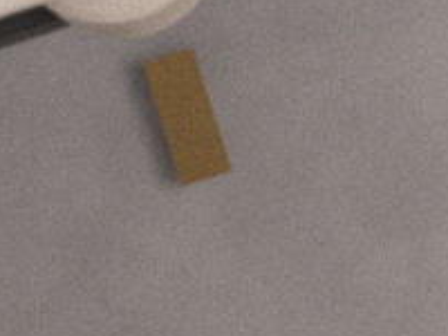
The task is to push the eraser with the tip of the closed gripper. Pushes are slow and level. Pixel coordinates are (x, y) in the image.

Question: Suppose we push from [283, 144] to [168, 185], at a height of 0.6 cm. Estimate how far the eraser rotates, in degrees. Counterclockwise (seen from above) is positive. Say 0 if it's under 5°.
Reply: -47
